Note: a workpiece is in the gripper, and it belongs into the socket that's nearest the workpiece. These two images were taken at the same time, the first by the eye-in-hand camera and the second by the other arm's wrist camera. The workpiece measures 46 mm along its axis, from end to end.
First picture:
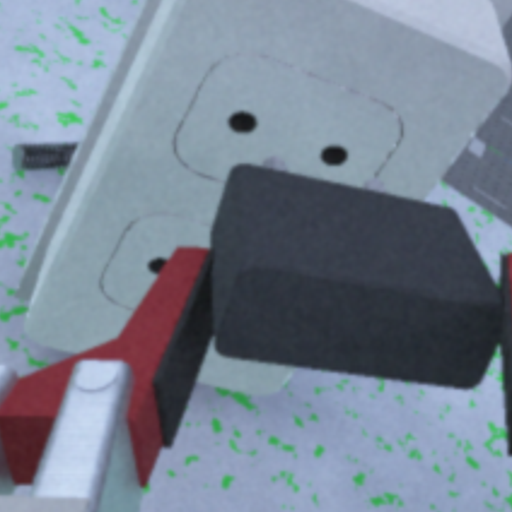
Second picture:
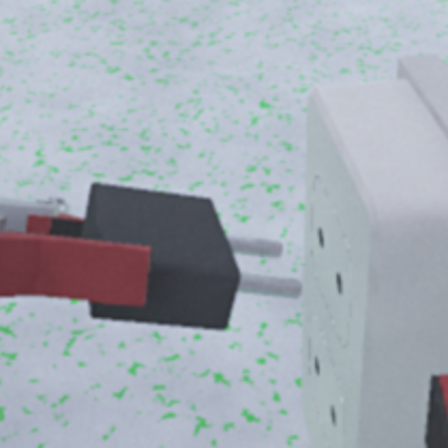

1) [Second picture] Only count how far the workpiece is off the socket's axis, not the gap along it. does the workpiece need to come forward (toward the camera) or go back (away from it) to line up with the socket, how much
back, 6.3 mm
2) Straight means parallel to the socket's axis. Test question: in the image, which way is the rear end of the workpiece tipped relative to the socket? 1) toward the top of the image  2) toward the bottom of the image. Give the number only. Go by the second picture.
1
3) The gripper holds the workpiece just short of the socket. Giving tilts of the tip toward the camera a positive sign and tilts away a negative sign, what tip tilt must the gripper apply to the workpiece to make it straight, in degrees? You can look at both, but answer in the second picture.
+10°
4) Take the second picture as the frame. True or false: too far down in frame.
True
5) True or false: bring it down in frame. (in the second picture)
False
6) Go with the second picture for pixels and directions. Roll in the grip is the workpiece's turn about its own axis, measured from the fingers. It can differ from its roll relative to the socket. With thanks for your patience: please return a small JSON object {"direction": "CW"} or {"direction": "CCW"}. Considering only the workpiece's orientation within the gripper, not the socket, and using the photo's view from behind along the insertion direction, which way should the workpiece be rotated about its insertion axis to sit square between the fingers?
{"direction": "CCW"}
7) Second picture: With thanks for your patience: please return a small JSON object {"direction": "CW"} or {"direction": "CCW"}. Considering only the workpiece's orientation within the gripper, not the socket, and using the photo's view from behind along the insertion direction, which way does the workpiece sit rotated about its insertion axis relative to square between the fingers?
{"direction": "CW"}
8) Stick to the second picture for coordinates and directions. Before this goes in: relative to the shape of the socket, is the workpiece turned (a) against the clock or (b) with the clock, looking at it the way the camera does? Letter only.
a
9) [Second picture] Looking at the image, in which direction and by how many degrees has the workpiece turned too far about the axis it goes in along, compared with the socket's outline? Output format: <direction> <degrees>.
counterclockwise 7
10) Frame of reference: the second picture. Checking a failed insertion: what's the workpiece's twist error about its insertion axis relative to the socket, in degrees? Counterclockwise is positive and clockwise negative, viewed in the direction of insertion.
7°
